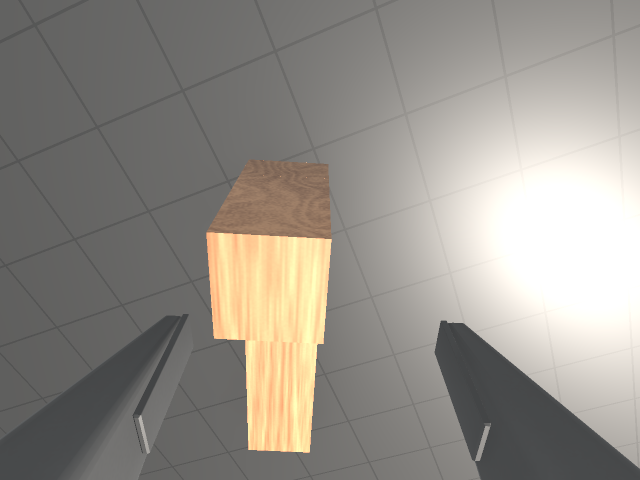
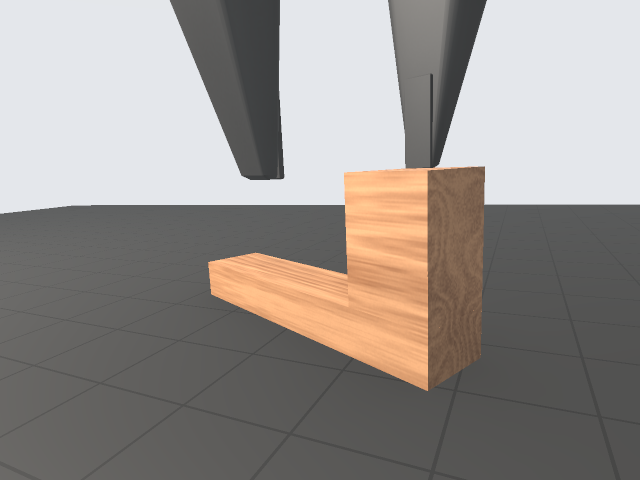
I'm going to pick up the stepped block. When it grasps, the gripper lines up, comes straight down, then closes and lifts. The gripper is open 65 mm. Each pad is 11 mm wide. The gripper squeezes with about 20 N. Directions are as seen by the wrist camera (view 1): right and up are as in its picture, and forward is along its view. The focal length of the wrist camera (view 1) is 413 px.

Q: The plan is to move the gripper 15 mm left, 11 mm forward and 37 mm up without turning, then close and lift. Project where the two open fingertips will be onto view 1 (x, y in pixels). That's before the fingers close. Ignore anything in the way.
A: (153, 195) and (376, 201)

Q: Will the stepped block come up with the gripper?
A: Yes

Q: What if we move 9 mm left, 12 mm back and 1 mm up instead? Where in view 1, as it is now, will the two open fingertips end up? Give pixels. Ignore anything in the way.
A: (139, 337) and (414, 344)

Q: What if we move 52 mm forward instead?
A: (233, 300) and (399, 305)

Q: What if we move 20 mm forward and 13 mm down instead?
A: (211, 357) and (419, 362)

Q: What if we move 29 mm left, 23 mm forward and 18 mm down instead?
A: (123, 369) and (326, 374)

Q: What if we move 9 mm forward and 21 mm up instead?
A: (201, 248) and (428, 254)

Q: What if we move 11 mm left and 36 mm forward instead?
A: (191, 307) and (376, 312)

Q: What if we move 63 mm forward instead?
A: (238, 297) and (394, 301)
